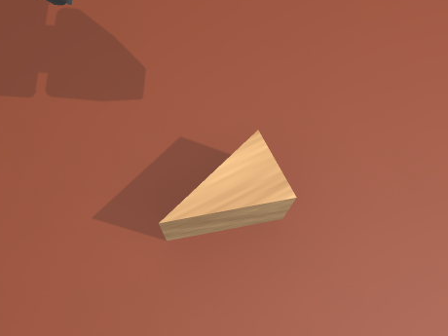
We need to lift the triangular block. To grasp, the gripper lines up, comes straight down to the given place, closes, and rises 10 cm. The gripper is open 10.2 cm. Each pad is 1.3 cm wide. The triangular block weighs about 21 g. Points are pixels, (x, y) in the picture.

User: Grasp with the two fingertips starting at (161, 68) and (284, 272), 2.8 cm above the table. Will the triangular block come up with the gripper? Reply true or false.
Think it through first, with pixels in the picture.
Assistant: Way in: clear.
The fingers overlap it by 1.7 cm from their tips.
Width at the pads: 2.5 cm
Once gripped, the pads press on it about 15° from head-on.
Weight: about 21 g
Center of mass: (235, 195), 0.0 cm horizontally from the middle of where it's gripped
The pads can hold that.
Answer: true
